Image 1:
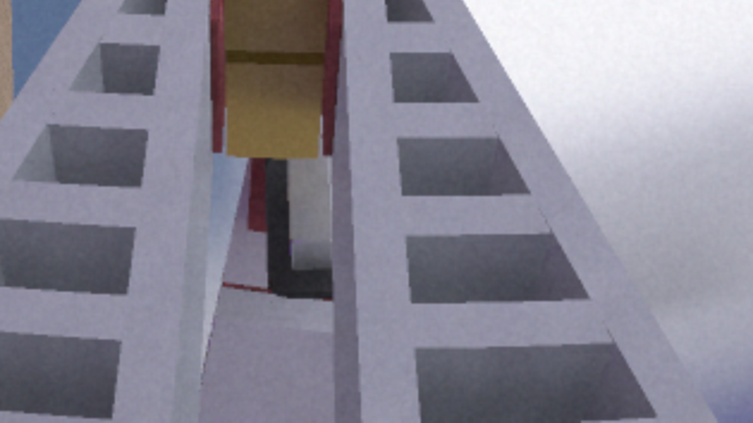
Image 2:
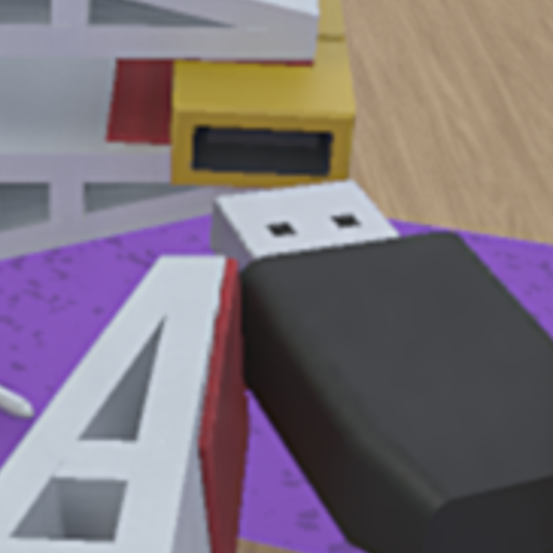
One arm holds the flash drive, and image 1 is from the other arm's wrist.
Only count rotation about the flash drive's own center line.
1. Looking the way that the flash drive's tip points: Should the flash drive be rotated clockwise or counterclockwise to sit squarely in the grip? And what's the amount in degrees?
counterclockwise, 9°
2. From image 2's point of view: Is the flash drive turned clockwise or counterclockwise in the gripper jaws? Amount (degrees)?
clockwise, 9°
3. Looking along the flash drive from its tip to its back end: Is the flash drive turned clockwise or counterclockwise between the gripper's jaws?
counterclockwise
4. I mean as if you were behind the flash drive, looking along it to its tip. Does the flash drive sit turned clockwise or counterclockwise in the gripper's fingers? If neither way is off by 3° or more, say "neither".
clockwise
